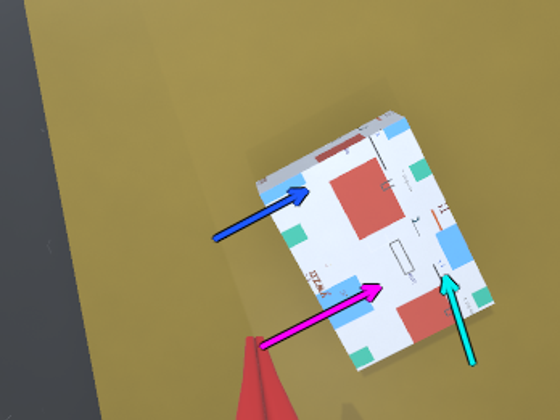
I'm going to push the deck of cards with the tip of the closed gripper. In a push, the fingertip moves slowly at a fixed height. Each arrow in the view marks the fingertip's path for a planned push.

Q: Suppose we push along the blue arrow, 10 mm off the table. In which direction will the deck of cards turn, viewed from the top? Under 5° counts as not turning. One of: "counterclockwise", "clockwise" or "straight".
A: clockwise

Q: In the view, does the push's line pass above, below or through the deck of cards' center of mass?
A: Above it

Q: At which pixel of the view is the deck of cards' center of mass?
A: [374, 242]

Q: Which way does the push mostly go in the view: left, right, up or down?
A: right

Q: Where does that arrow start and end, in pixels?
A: From [215, 238] to [304, 191]
